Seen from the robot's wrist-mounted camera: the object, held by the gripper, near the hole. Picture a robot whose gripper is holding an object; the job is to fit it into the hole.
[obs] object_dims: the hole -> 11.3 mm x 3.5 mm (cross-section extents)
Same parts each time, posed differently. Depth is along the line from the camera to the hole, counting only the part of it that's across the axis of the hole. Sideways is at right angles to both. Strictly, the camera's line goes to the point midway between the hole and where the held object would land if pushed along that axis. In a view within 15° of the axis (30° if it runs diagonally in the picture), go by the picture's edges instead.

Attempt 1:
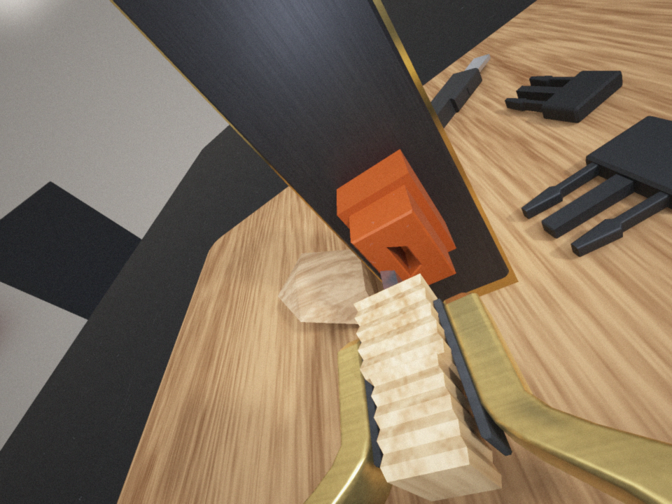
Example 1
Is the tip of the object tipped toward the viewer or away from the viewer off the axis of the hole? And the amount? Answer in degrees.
away, 2°
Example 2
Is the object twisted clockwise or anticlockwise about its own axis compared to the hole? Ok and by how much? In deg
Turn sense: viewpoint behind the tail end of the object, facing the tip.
clockwise, 3°
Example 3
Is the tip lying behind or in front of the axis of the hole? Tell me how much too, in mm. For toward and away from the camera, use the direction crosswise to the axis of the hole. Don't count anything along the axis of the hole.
behind, 3 mm
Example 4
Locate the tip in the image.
(395, 280)
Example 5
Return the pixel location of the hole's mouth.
(406, 259)
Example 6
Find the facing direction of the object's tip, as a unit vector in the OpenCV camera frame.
[-0.04, -0.65, 0.76]
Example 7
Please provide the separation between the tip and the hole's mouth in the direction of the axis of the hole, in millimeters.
3 mm

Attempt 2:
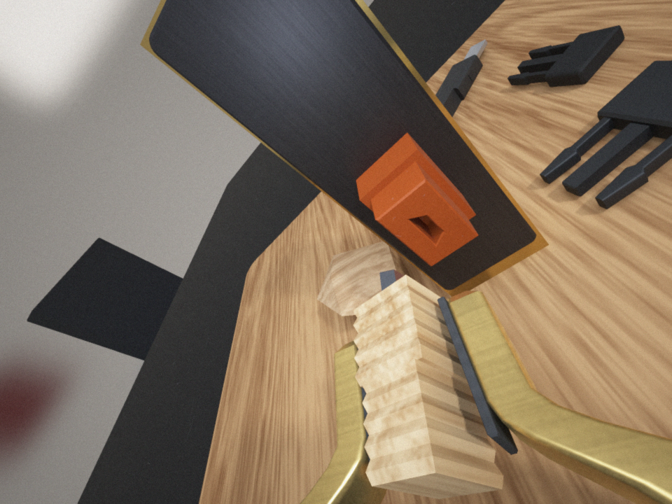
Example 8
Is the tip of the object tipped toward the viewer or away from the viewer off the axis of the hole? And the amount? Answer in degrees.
toward, 2°
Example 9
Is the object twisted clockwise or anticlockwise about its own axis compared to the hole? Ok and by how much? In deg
anticlockwise, 4°
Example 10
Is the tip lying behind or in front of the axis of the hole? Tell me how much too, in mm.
behind, 1 mm
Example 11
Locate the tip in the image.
(399, 278)
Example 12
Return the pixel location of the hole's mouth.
(428, 228)
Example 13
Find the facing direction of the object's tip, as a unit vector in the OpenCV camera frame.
[0.01, -0.69, 0.73]
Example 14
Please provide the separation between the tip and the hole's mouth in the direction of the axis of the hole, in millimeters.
12 mm

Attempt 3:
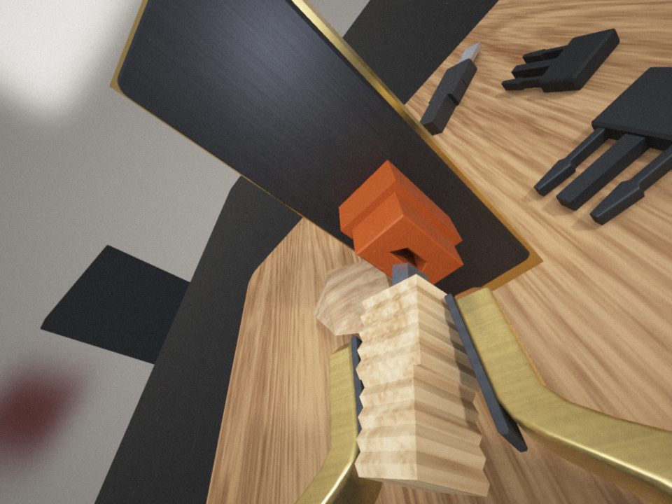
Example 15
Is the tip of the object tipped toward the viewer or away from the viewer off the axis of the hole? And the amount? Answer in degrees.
toward, 5°
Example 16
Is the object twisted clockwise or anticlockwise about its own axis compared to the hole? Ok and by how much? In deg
anticlockwise, 3°
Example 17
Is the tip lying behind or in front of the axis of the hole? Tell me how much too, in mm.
in front, 2 mm
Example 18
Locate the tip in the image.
(413, 271)
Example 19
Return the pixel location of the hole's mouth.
(411, 260)
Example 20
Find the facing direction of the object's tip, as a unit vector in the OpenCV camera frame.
[0.12, -0.76, 0.64]
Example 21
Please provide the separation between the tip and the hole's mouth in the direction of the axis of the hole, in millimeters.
6 mm

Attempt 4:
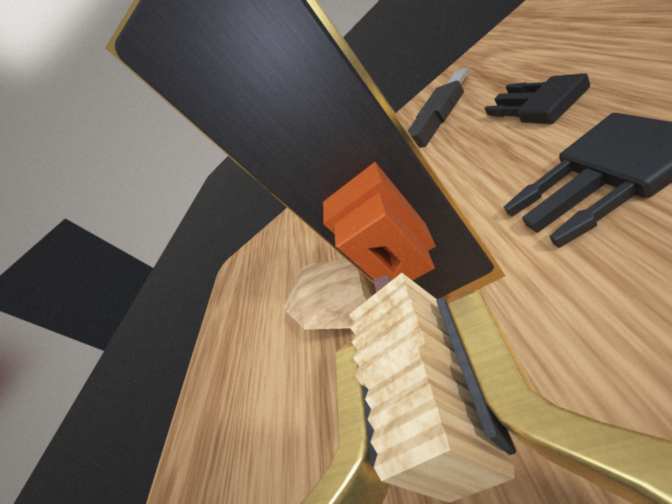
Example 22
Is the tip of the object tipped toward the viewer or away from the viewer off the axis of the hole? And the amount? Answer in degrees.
away, 5°
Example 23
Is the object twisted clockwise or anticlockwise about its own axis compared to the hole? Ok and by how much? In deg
anticlockwise, 7°
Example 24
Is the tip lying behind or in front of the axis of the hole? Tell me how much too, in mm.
0 mm
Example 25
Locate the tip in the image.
(392, 285)
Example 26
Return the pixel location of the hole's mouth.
(387, 258)
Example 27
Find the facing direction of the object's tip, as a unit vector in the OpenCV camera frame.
[-0.05, -0.57, 0.82]
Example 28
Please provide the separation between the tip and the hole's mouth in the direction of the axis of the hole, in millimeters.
9 mm

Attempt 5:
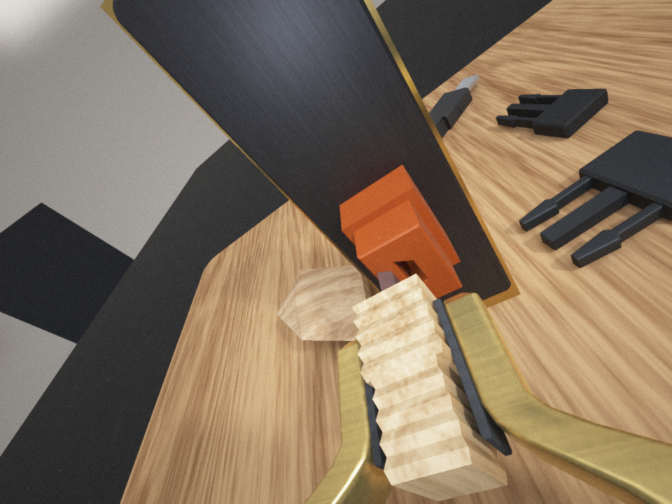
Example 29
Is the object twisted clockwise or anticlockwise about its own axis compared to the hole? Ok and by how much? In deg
0°
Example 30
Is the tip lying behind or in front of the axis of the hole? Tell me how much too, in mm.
0 mm
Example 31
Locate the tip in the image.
(393, 281)
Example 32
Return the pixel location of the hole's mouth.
(413, 274)
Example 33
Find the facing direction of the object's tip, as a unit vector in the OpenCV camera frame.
[-0.07, -0.64, 0.76]
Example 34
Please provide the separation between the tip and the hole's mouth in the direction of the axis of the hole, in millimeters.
0 mm

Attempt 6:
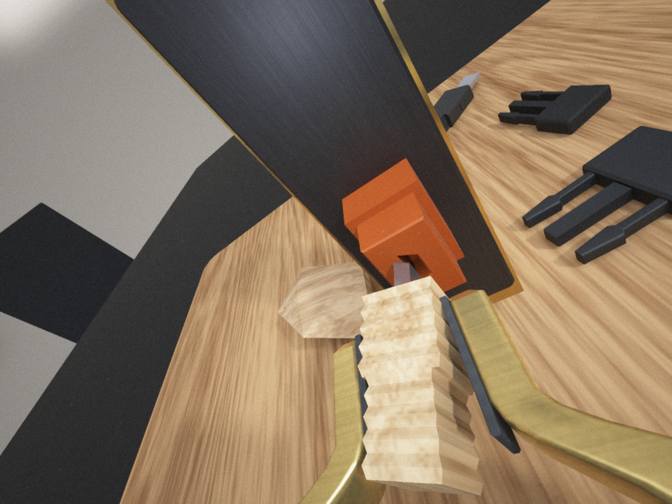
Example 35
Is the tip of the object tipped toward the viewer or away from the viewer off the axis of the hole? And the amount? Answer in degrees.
toward, 6°
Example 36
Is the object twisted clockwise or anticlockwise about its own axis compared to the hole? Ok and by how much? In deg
0°
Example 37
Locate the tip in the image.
(410, 272)
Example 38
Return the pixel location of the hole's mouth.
(416, 268)
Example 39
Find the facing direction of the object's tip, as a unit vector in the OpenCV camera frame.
[0.09, -0.76, 0.64]
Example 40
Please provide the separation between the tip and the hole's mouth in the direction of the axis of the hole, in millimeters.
1 mm

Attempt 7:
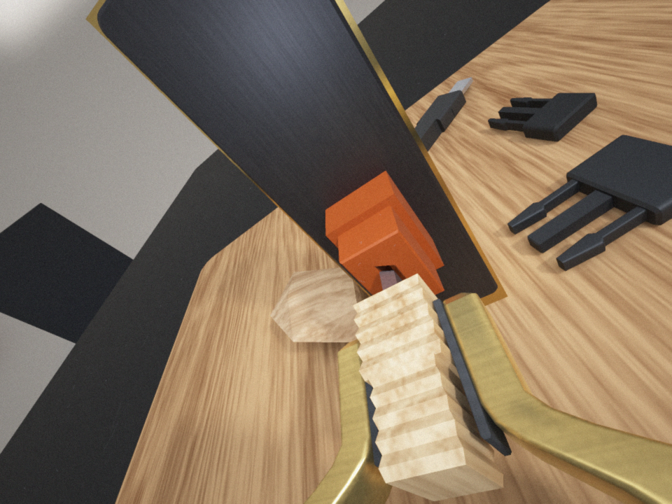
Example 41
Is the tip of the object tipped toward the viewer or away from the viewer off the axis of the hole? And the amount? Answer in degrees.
0°
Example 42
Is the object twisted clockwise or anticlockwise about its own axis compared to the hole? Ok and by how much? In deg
0°
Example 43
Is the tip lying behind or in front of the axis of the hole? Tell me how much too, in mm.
0 mm
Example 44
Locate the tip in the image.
(395, 280)
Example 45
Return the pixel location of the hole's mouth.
(394, 278)
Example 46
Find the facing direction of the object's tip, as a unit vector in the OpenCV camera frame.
[-0.04, -0.65, 0.76]
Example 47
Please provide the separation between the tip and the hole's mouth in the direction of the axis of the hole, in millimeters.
1 mm

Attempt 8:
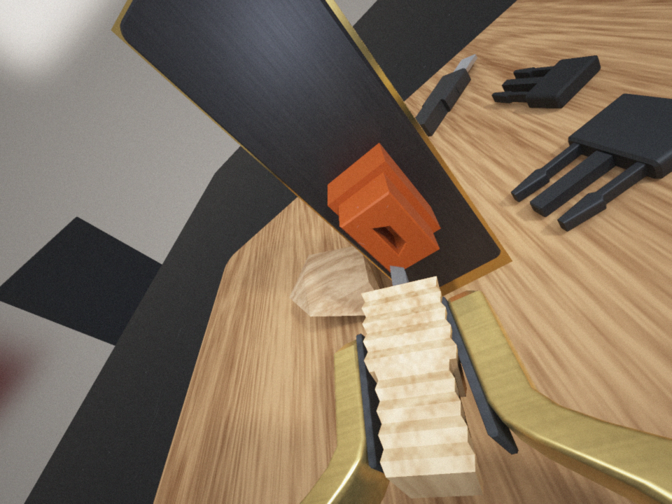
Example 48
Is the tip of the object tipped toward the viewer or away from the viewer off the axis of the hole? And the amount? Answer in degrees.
toward, 1°
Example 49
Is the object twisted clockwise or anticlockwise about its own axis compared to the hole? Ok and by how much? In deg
clockwise, 20°
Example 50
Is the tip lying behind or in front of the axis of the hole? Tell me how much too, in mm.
behind, 2 mm
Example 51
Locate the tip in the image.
(401, 278)
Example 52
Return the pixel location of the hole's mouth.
(391, 239)
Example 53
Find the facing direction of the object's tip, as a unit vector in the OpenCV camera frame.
[0.02, -0.68, 0.73]
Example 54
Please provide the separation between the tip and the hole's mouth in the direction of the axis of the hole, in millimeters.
12 mm
